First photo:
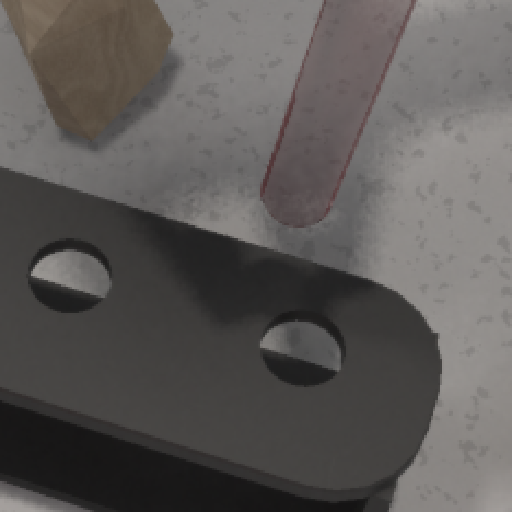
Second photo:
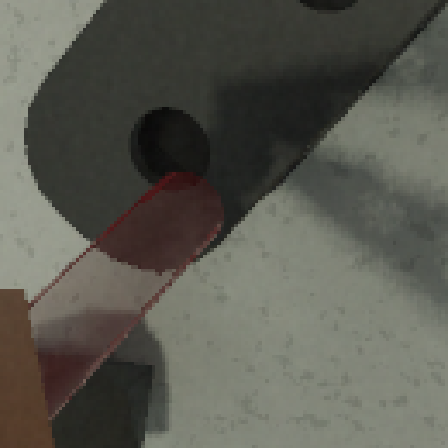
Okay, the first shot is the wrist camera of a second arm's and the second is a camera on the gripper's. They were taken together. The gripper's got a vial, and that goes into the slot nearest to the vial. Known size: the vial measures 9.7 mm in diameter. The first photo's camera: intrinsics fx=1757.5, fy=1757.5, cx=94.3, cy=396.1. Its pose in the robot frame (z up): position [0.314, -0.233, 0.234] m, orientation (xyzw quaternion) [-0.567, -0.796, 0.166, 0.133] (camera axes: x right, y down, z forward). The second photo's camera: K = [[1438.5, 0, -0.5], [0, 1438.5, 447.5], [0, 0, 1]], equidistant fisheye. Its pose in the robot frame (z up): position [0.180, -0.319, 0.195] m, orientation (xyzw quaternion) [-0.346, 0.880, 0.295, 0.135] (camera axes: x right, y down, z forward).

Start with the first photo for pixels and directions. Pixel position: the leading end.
(295, 199)
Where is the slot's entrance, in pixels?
(302, 347)
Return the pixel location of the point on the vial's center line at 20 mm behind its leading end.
(327, 113)
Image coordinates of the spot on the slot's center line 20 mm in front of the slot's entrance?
(322, 281)
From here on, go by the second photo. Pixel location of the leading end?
(189, 206)
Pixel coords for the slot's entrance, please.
(169, 149)
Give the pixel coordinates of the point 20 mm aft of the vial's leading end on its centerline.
(128, 268)
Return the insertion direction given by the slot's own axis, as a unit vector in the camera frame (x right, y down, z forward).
[0.44, -0.43, 0.79]
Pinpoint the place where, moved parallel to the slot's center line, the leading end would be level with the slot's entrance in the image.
(244, 159)
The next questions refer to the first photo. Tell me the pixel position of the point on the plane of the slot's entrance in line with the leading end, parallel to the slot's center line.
(274, 282)
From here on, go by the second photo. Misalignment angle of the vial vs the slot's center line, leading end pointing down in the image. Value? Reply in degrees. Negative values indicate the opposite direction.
-4.1
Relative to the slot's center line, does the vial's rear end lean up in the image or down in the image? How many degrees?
4.1° down
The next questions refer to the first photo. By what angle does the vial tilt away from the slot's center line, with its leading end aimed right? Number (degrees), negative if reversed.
-3.7
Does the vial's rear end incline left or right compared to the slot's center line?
right
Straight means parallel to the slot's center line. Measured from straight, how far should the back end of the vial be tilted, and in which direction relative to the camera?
1.9°, toward the camera
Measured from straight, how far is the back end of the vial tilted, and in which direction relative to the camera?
1.9°, away from the camera
